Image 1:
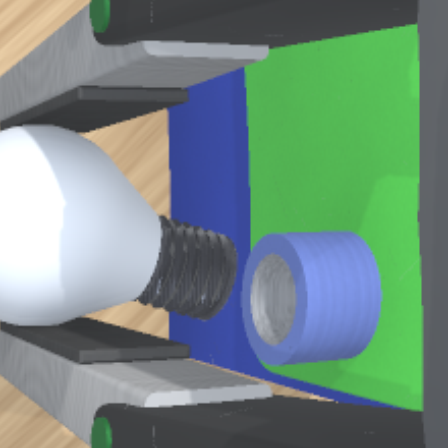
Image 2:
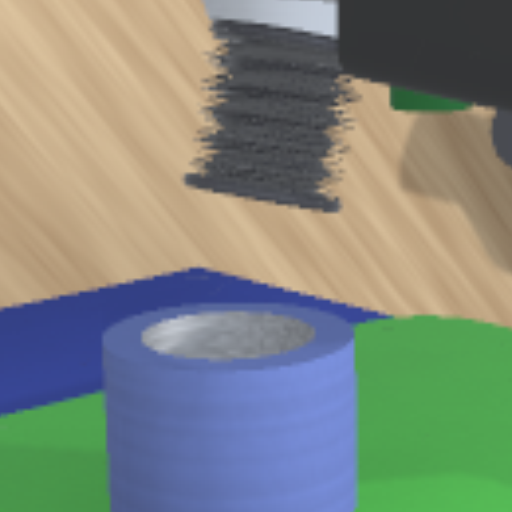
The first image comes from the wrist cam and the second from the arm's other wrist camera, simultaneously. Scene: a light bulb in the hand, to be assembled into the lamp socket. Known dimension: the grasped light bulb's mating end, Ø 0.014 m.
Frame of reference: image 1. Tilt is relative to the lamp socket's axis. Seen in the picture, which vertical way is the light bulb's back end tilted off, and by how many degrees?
Up, 16°
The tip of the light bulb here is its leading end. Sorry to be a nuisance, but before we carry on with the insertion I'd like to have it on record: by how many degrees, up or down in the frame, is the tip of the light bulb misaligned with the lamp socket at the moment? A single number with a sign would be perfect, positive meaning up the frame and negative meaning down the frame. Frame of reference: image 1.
-16°
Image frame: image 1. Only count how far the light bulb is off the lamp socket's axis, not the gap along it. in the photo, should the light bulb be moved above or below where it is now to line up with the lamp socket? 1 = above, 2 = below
2
